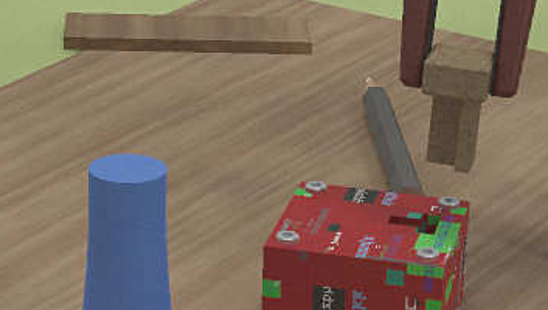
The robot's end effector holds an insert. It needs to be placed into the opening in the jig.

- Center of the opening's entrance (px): (413, 222)
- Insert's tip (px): (449, 162)
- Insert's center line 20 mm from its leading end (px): (457, 95)
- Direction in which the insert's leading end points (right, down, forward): [-0.11, 0.92, 0.39]
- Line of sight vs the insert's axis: 70.2°
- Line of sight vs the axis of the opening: 67.1°
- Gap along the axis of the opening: 19.9 mm
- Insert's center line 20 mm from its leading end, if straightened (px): (453, 96)
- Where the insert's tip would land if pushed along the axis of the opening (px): (444, 227)
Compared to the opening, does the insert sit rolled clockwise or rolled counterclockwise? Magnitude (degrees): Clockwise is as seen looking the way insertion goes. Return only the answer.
0.2° counterclockwise
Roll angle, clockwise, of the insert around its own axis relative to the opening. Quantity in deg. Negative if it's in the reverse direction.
-0.2
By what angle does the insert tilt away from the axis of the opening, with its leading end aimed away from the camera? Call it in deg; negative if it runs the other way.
-1.5
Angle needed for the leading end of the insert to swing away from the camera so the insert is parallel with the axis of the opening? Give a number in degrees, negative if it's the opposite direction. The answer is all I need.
+1.5
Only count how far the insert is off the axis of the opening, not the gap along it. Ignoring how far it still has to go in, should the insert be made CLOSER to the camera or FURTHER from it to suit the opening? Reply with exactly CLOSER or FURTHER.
FURTHER
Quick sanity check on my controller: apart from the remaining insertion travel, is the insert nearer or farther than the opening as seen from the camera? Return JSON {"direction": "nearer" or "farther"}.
{"direction": "nearer"}
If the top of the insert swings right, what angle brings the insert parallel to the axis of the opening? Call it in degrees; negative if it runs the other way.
-2.5
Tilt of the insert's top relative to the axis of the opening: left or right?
Right
